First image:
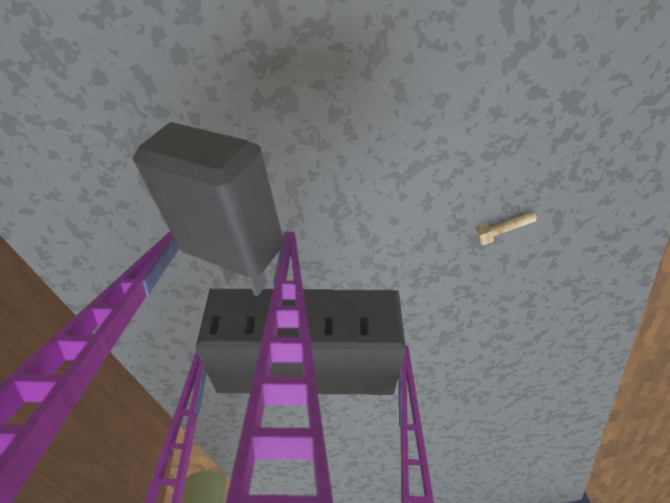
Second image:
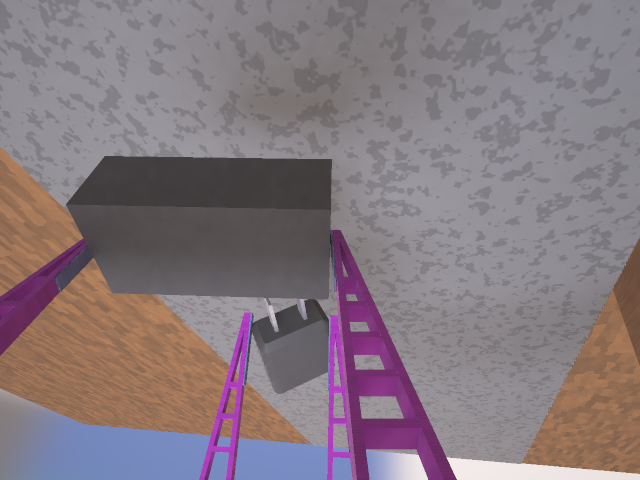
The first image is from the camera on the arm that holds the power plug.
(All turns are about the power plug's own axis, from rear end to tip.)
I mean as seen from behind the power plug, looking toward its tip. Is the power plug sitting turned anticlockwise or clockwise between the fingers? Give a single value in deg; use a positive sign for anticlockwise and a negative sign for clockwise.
-27.1

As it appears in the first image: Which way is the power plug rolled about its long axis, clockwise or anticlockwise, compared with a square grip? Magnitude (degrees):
clockwise, 27.1 degrees

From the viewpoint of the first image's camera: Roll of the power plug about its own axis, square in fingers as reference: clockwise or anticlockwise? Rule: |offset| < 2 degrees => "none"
clockwise

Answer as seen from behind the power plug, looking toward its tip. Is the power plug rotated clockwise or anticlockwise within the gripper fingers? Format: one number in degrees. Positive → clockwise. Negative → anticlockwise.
27.1
